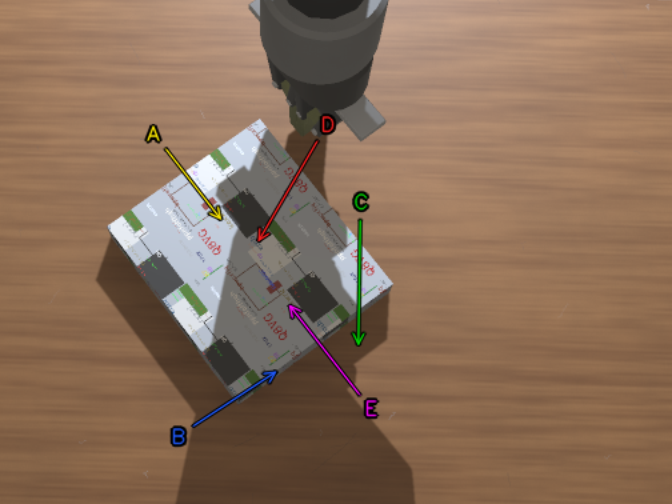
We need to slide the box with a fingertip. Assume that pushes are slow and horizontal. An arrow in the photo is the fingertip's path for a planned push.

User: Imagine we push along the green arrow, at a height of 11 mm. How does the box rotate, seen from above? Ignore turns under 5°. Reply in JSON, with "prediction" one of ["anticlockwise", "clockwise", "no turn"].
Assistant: {"prediction": "clockwise"}
